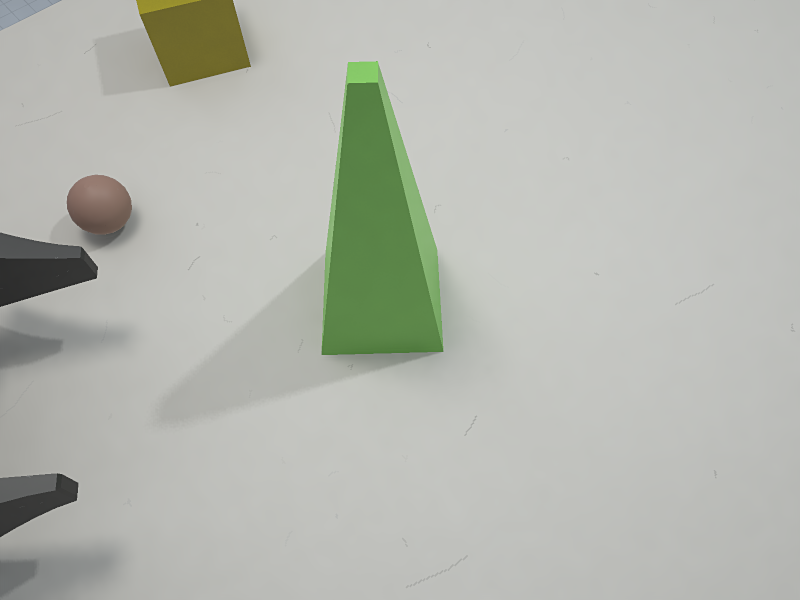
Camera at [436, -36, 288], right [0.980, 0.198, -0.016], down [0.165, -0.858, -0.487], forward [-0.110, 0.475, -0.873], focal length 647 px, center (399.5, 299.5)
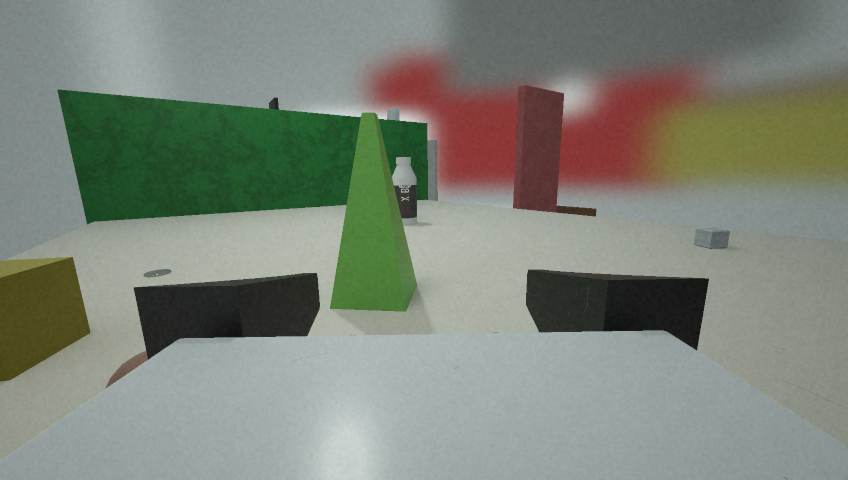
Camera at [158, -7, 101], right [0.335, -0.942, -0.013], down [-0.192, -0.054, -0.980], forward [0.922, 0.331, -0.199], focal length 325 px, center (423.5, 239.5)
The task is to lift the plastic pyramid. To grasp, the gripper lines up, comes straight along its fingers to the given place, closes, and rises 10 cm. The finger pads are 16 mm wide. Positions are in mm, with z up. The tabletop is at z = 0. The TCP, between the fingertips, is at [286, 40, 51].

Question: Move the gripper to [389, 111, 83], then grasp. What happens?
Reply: It's held firmly, and lifts cleanly.

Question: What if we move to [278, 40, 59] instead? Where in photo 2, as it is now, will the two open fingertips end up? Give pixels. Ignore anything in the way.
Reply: [304, 279] and [526, 276]

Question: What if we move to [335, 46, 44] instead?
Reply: [362, 272] and [517, 270]

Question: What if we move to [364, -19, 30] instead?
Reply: [480, 290] and [628, 288]

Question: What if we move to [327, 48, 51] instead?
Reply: [351, 264] and [513, 262]

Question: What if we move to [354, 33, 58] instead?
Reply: [395, 244] and [542, 242]

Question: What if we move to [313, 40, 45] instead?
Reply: [352, 284] and [528, 281]

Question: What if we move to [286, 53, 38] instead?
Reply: [297, 315] and [495, 312]
